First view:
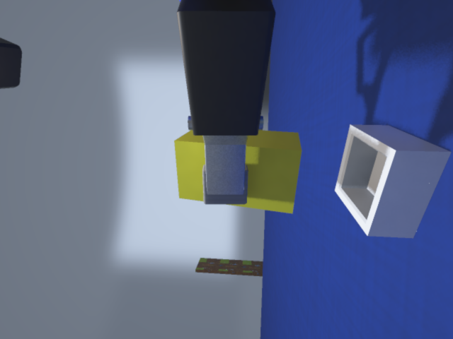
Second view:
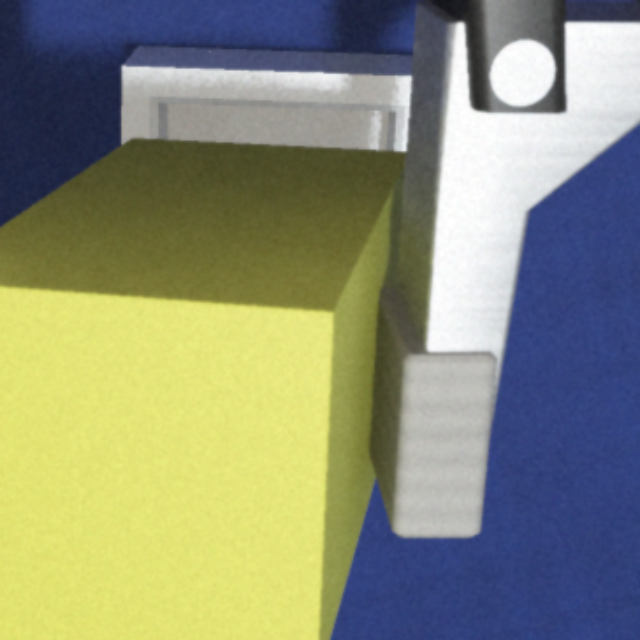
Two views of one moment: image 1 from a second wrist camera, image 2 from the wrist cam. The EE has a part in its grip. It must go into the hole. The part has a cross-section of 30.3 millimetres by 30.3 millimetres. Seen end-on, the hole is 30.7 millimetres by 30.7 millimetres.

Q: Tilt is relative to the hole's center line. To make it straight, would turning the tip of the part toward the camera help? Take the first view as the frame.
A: No

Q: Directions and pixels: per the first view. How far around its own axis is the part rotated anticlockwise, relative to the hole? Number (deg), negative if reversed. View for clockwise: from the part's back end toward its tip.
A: 1

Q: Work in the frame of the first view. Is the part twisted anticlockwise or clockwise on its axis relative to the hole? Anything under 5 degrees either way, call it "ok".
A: ok

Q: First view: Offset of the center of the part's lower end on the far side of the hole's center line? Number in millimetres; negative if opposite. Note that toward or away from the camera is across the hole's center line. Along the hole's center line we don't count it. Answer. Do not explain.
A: -0.6

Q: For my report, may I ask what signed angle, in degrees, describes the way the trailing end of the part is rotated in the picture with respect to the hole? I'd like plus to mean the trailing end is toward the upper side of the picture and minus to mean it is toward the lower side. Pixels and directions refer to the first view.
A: +4°

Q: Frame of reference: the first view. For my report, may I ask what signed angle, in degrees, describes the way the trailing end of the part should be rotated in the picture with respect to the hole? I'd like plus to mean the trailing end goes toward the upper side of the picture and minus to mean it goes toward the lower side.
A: -4°
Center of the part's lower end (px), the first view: [295, 170]
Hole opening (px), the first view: [358, 175]
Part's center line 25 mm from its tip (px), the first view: [244, 165]
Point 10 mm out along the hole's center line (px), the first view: [336, 174]
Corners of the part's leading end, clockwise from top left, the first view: [298, 132], [301, 150], [292, 213], [291, 184]
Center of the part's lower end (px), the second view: [264, 280]
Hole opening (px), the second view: [271, 225]
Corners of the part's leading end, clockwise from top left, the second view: [132, 137], [410, 151], [392, 418], [136, 394]
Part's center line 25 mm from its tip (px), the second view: [214, 354]
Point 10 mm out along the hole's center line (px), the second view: [269, 246]
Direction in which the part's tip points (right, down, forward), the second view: [0.24, -0.38, 0.89]
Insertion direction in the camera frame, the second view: [0.08, -0.40, 0.91]
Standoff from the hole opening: 29.8 mm
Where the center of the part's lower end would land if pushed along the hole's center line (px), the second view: [270, 214]
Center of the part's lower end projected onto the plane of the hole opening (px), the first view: [358, 172]

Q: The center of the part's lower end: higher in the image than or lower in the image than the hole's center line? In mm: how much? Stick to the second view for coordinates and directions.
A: 1.6 mm higher
